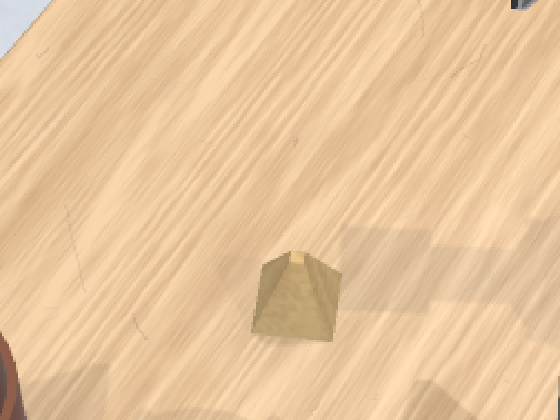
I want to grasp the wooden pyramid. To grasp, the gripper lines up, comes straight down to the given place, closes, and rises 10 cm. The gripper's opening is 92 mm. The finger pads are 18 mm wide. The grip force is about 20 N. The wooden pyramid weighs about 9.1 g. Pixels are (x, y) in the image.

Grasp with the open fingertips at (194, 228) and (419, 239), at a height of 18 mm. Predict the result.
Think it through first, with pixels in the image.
Way in: clear.
Between the pads: nothing. They close 4 mm to the side of it.
Answer: The fingers miss it, and close on air.
